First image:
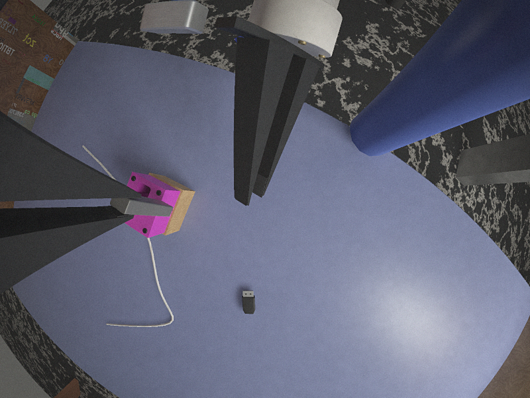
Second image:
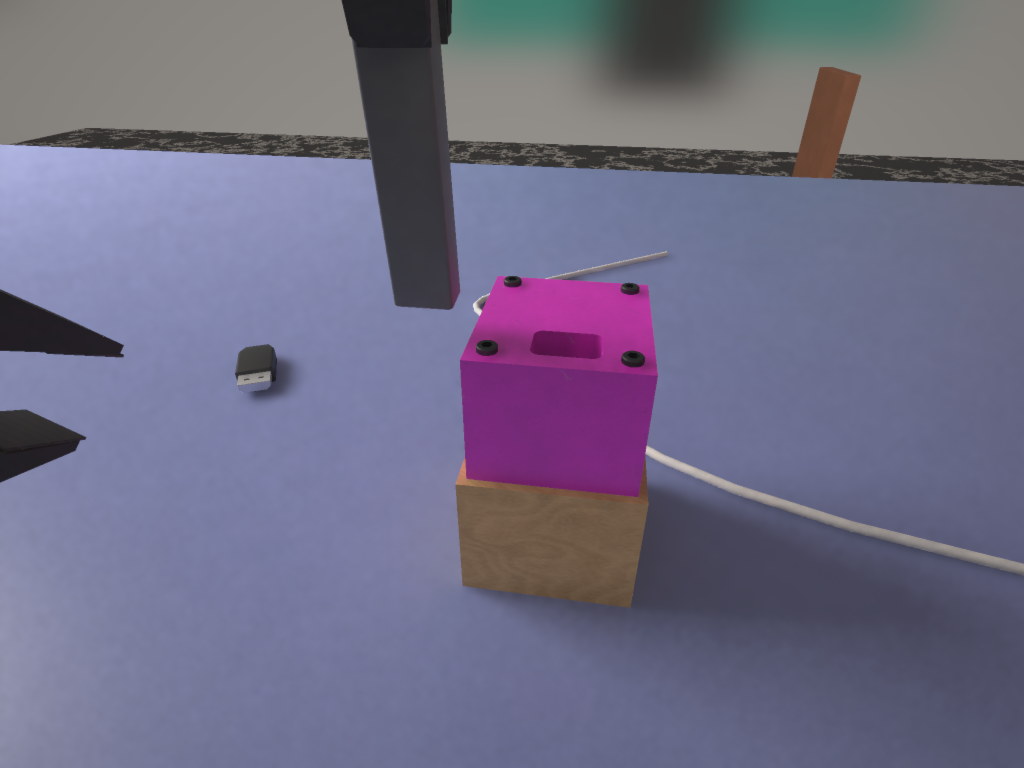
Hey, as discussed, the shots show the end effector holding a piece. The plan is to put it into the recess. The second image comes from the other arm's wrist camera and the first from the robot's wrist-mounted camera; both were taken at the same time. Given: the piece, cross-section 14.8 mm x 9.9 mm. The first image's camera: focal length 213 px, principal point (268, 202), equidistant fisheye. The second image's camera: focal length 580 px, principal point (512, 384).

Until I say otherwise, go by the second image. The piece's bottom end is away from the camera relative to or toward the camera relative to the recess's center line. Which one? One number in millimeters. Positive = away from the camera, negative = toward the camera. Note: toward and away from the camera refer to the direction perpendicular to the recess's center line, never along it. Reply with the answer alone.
+8.7
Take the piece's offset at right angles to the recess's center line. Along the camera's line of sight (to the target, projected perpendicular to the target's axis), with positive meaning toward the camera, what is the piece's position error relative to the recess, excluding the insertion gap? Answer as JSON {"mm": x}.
{"mm": -8.7}
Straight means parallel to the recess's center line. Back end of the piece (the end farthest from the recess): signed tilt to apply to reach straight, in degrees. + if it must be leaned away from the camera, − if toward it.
6°
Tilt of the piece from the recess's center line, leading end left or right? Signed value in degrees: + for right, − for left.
+1
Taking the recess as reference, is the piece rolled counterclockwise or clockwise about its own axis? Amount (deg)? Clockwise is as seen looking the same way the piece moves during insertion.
0°
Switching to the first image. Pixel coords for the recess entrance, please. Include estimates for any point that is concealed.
(142, 190)
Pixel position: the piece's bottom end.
(165, 208)
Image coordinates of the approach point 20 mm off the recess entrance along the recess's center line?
(131, 189)
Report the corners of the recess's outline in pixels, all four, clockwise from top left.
(138, 181), (151, 188), (146, 200), (134, 192)
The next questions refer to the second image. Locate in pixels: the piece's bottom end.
(428, 298)
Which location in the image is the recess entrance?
(567, 344)
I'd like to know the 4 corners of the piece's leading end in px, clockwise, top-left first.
(406, 288), (459, 291), (451, 310), (395, 306)
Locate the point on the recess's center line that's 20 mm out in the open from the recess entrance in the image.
(571, 267)
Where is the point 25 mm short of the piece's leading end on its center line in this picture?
(416, 201)
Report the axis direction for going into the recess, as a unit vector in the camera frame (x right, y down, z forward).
[0.00, 0.84, 0.54]
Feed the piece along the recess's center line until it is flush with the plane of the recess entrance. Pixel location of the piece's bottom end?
(430, 329)
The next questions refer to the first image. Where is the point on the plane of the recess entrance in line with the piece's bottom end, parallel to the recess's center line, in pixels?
(169, 208)
